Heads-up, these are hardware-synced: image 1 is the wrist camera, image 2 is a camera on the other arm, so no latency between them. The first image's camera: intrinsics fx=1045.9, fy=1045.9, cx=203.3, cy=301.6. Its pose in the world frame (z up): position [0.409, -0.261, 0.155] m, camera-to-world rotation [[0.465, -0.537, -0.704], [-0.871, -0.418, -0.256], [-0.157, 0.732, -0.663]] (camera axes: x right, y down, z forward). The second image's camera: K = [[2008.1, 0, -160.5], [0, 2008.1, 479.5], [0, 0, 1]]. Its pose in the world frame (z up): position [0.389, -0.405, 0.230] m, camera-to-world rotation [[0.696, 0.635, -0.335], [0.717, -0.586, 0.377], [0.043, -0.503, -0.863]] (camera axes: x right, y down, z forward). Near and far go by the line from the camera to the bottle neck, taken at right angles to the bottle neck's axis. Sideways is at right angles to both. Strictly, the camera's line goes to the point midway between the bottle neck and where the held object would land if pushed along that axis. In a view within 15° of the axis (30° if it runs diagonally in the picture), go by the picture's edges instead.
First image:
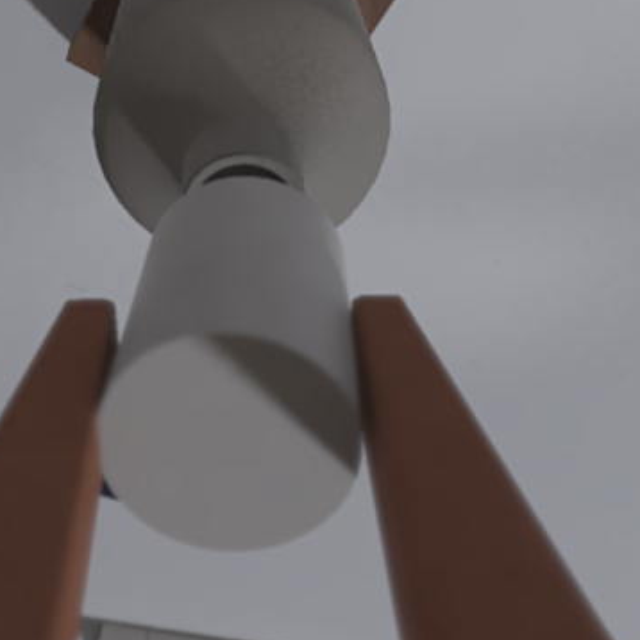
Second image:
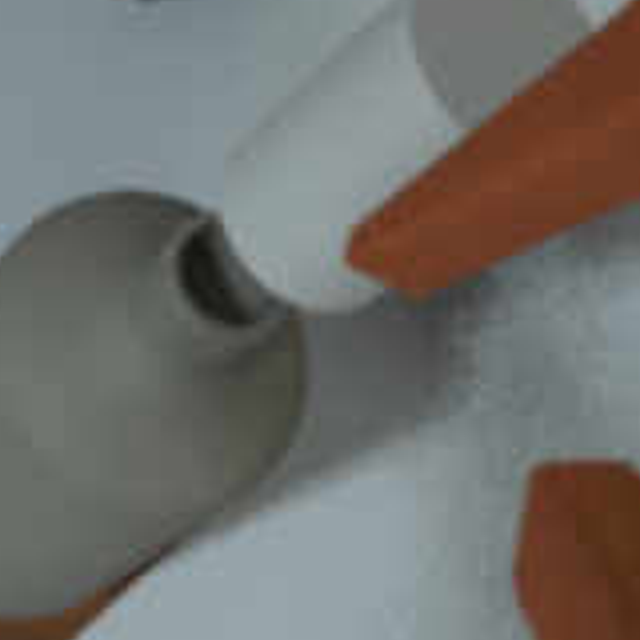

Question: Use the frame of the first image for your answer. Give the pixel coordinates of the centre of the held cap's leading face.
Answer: [245, 268]

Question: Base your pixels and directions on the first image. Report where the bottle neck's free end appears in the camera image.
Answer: [243, 210]

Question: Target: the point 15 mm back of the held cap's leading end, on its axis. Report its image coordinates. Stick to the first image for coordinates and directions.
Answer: [237, 346]

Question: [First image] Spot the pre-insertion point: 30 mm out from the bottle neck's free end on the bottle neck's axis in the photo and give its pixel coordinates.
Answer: [250, 377]

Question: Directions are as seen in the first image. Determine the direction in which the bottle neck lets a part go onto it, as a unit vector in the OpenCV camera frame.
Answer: [0.01, -0.54, 0.84]

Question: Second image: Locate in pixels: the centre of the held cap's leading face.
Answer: [307, 217]

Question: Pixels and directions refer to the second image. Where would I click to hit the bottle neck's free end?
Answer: [231, 273]

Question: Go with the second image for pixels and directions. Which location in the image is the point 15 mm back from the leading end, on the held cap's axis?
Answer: [404, 141]

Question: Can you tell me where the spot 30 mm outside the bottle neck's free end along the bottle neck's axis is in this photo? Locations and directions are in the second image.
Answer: [381, 135]

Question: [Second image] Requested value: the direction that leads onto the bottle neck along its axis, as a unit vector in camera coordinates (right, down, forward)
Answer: [-0.24, 0.30, 0.92]

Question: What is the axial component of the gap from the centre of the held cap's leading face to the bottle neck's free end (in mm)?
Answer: 14.1 mm

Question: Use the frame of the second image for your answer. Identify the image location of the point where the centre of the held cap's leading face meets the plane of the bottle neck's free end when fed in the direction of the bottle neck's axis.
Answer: [242, 277]

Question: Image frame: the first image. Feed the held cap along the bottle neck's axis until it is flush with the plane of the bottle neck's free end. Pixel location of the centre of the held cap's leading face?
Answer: [243, 201]

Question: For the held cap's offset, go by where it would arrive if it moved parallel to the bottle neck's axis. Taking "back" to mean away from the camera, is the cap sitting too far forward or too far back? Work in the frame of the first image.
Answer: too far forward

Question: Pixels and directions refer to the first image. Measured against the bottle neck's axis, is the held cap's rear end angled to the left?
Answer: yes

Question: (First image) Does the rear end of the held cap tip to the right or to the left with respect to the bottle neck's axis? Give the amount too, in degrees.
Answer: left, 3°

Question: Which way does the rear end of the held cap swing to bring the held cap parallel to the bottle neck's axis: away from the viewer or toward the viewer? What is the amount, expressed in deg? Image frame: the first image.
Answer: away, 5°

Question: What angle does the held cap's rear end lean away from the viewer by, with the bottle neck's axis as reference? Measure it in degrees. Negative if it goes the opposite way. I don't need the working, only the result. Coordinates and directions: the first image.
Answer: -5
